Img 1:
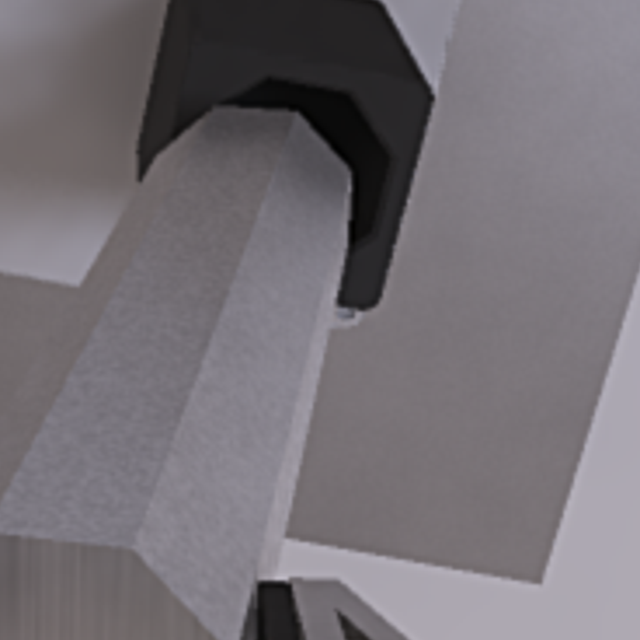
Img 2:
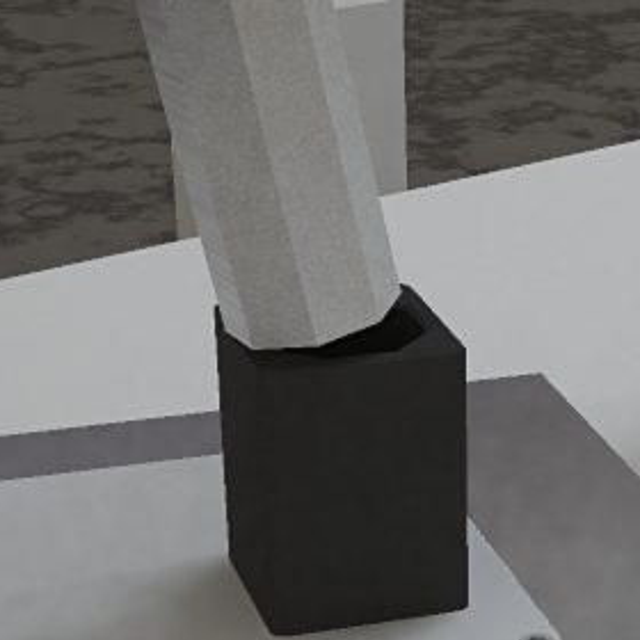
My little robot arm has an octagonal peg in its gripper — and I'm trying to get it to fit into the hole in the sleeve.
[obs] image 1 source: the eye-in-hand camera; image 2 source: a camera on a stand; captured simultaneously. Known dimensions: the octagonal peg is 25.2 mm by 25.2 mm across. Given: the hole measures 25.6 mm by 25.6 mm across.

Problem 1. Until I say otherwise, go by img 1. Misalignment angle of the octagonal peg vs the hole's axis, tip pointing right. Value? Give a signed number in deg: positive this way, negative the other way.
+9.9
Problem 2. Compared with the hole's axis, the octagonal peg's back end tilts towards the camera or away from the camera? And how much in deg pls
Towards, 5.6°
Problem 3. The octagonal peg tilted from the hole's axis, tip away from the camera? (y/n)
Yes
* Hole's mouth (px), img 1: [286, 179]
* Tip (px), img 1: [251, 203]
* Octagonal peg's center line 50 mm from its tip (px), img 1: [195, 343]
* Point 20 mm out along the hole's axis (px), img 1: [301, 235]
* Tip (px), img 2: [313, 311]
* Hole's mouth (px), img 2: [337, 325]
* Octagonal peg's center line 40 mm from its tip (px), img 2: [248, 55]
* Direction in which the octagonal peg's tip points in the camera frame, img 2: [0.16, 0.84, 0.52]
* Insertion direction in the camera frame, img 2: [-0.03, 0.88, 0.48]
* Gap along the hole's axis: 3.7 mm
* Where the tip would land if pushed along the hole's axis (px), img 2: [314, 334]
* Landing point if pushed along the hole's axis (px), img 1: [248, 193]
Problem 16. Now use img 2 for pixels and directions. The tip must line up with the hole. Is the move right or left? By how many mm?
Right, 3.5 mm
